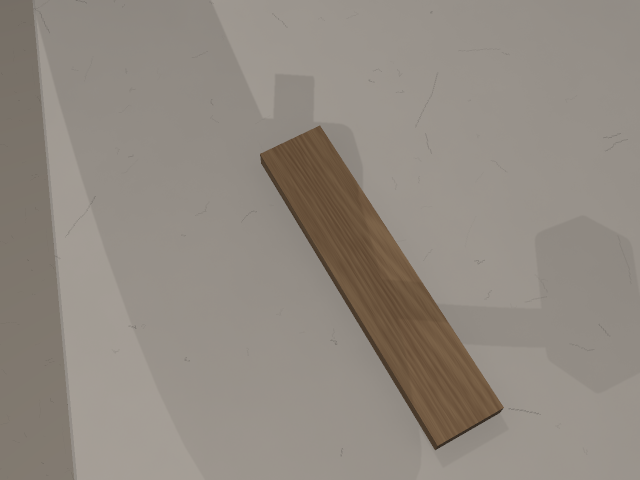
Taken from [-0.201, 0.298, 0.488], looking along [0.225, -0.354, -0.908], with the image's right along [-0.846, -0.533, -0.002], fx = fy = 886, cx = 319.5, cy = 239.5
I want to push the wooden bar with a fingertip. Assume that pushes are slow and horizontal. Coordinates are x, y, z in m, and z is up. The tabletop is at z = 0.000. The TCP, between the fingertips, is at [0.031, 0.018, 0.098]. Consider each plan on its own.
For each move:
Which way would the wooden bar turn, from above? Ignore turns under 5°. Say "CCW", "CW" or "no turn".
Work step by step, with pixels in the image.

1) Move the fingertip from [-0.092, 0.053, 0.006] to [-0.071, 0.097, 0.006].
Center of mass: [373, 276]
Path: [383, 177] to [316, 215]
Looking along the push, its line passes 0.052 m right of the center of mass.
Pushing on the right turns it counterclockwise.
Answer: CCW

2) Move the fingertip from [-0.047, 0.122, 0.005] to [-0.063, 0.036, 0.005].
Center of mass: [373, 276]
Path: [261, 229] to [357, 137]
Looking along the push, its line passes 0.070 m left of the center of mass.
Pushing on the left turns it clockwise.
Answer: CW

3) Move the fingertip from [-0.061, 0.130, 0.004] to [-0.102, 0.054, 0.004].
Center of mass: [373, 276]
Path: [273, 249] to [397, 187]
Looking along the push, its line passes 0.045 m left of the center of mass.
Pushing on the left turns it clockwise.
Answer: CW

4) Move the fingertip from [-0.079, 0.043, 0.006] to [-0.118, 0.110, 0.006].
Center of mass: [373, 276]
Path: [373, 155] to [372, 270]
Looking along the push, its line passes 0.001 m right of the center of mass.
The fingertip meets that side 59° from head-on, so it slides along it, and the force ends up right of the center of mass.
That turns it counterclockwise.
Answer: CCW

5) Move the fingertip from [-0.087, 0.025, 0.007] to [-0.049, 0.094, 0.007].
Center of mass: [373, 276]
Path: [399, 139] to [289, 193]
Looking along the push, its line passes 0.072 m right of the center of mass.
Pushing on the right turns it counterclockwise.
Answer: CCW

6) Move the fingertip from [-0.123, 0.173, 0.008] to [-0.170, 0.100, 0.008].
Center of mass: [373, 276]
Path: [322, 361] to [459, 299]
Looking along the push, its line passes 0.035 m right of the center of mass.
Pushing on the right turns it counterclockwise.
Answer: CCW
